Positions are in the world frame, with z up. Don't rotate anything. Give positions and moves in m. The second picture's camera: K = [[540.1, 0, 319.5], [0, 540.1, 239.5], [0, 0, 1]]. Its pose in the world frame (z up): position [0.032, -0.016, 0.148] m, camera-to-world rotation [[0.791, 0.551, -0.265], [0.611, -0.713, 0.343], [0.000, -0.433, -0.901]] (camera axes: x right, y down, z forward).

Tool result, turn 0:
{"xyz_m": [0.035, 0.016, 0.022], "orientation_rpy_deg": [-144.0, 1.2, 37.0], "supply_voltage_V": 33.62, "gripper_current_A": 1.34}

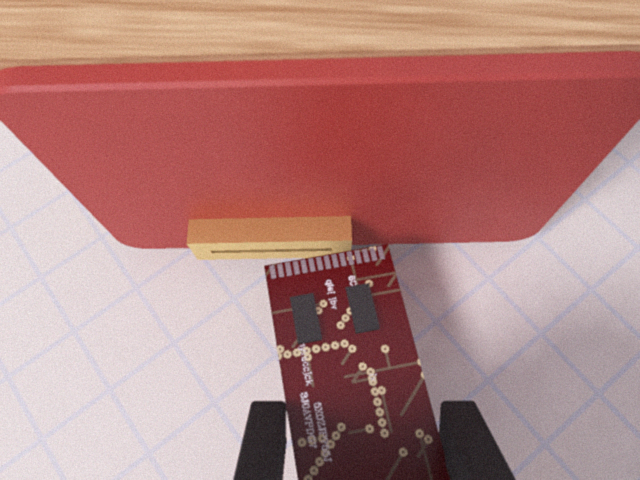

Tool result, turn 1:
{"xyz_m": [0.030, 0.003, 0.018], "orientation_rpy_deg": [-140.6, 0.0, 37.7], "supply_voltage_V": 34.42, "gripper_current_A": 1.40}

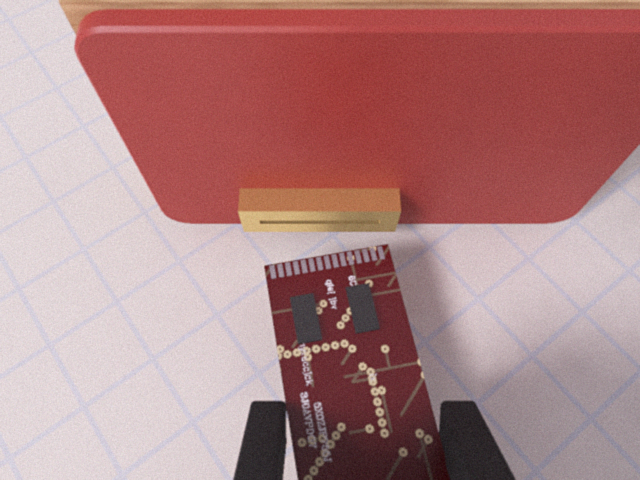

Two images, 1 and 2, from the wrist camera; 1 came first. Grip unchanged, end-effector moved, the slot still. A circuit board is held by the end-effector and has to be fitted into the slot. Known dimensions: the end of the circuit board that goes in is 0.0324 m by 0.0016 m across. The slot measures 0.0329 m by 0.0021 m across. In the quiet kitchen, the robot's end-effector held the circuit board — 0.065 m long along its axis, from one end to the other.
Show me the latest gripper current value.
1.40 A
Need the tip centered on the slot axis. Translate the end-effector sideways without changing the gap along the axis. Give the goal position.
[0.029, 0.002, 0.013]
